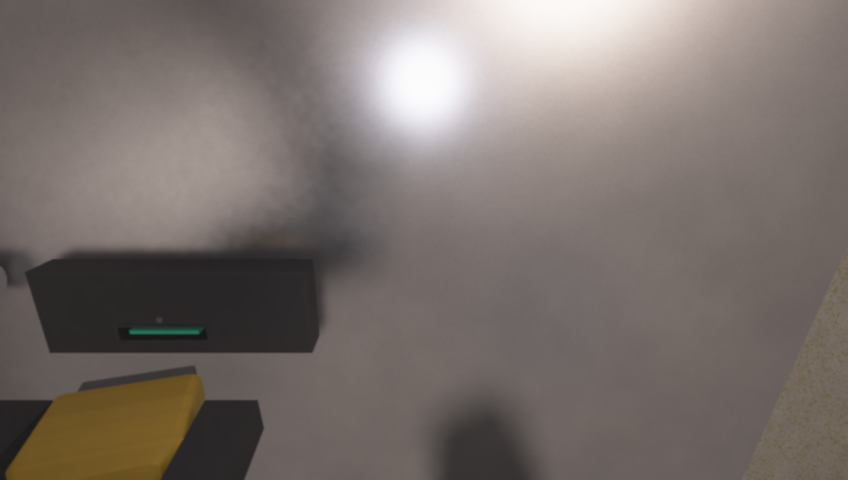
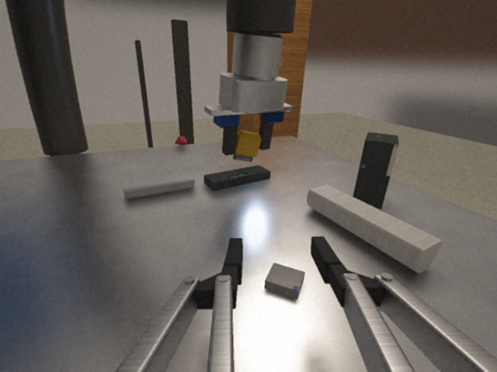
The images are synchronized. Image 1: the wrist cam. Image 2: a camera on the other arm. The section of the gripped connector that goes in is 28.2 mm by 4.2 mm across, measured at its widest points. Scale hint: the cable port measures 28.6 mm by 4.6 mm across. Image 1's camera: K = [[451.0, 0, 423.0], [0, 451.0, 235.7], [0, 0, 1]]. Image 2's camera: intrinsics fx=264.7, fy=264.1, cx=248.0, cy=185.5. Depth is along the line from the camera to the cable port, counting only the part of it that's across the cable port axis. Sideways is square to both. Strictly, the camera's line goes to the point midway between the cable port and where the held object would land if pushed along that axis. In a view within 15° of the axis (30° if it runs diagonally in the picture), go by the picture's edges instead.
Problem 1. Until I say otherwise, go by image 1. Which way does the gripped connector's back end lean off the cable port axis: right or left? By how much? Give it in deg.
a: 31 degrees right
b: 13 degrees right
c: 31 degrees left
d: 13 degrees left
b
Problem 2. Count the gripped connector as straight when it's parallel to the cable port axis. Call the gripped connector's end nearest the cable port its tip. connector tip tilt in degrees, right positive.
-13
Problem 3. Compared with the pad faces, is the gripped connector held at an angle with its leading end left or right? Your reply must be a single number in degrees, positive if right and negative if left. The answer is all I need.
-16
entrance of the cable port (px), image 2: (237, 175)
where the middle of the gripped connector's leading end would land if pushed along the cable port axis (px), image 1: (179, 339)
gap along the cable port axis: 20 mm
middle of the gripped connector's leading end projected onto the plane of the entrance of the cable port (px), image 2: (242, 175)
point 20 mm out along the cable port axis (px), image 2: (238, 160)
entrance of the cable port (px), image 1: (162, 333)
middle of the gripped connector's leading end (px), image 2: (242, 160)
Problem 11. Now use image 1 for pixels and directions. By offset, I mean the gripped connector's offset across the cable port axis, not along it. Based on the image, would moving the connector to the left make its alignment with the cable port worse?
No
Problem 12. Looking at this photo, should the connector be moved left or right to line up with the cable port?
It should be moved left.
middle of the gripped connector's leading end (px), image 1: (142, 378)
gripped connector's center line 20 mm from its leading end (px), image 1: (118, 431)
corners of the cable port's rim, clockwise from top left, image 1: (117, 327), (205, 327), (207, 339), (120, 339)
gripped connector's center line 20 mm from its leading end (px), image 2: (246, 145)
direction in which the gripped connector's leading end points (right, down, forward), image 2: [-0.29, 0.91, 0.30]
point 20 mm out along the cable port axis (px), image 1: (124, 370)
